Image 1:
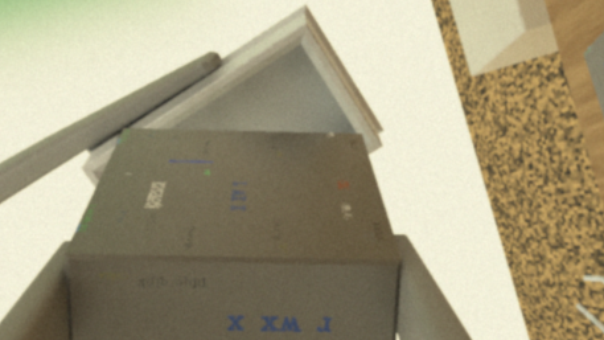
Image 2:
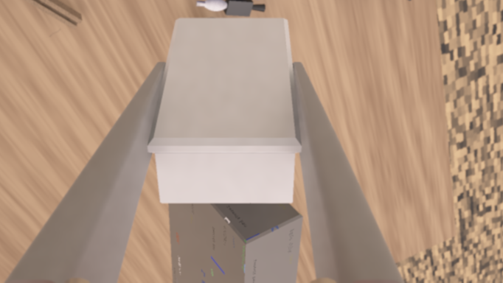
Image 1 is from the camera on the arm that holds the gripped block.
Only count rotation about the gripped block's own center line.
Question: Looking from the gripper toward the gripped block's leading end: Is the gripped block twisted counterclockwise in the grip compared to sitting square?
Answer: no

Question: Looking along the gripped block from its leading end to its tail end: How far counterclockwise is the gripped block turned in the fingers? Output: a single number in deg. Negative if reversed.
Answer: 2
